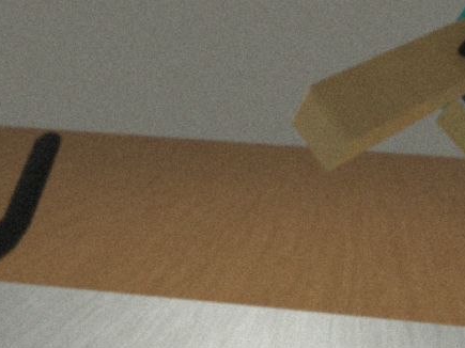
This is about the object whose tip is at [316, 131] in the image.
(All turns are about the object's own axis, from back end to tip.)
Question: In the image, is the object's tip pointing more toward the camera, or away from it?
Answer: Toward
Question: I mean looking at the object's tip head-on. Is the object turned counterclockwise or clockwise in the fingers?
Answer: Clockwise
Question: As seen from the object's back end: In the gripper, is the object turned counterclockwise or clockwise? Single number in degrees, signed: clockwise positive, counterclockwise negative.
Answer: -6
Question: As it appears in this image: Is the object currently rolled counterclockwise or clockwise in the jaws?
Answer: Clockwise
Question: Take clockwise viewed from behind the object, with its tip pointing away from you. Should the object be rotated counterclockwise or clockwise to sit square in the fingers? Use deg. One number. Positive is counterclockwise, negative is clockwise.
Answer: -6
